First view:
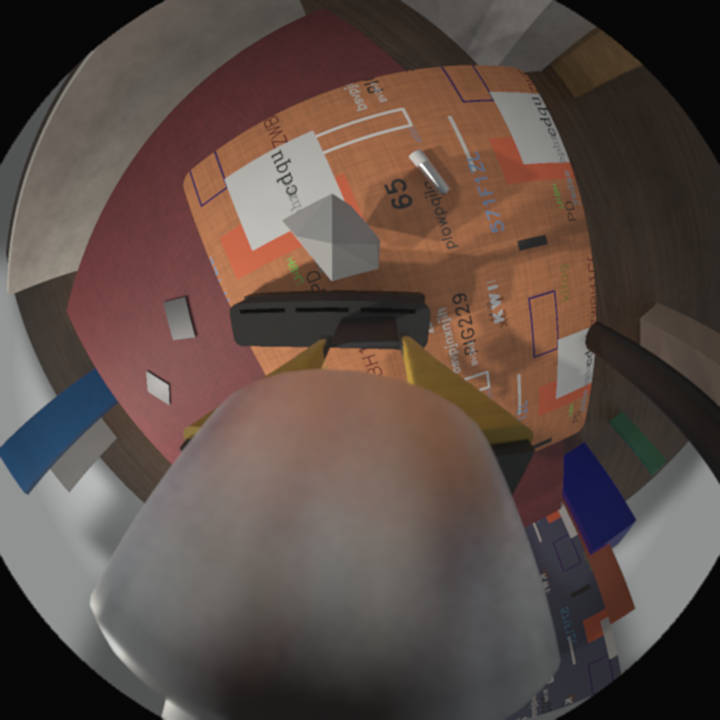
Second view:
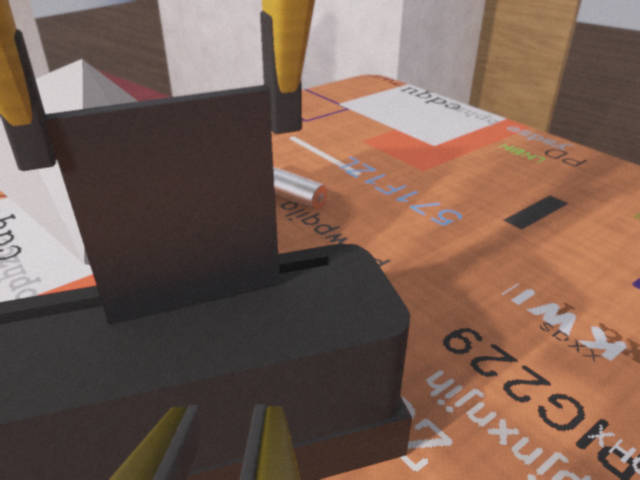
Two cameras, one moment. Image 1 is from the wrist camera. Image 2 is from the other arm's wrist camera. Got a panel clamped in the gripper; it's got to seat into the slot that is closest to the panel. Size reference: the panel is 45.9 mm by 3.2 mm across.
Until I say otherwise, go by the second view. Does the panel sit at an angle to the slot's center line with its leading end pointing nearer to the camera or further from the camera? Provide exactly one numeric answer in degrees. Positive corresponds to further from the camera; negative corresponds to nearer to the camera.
+1
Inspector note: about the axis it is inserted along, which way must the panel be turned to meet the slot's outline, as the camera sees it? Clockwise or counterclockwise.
clockwise
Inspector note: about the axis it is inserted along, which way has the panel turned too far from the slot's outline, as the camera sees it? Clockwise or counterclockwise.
counterclockwise
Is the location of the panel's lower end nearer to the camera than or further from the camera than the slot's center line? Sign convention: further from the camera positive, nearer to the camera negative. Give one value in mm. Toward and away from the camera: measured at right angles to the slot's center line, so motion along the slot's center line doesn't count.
-8.9
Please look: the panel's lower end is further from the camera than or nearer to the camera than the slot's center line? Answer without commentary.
nearer
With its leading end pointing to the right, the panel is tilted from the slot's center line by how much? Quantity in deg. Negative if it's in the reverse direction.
+1
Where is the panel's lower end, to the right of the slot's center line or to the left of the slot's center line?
left
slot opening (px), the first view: (388, 310)
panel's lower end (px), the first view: (368, 318)
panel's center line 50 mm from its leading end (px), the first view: (364, 341)
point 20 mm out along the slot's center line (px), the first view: (389, 317)
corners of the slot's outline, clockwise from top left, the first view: (360, 307), (416, 309), (415, 314), (360, 312)
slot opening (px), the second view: (252, 274)
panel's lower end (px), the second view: (197, 299)
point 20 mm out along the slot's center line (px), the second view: (247, 214)
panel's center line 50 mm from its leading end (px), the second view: (166, 126)
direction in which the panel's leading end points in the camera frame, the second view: [0.01, 0.81, 0.58]
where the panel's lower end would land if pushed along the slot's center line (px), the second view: (197, 301)
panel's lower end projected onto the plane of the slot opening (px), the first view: (368, 318)
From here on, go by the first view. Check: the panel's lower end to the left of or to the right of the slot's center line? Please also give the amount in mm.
left, 16.8 mm
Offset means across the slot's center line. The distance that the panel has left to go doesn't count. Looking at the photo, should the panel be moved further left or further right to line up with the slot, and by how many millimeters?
Further right, 16.8 mm
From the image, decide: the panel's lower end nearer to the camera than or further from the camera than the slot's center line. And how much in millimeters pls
further, 7.0 mm
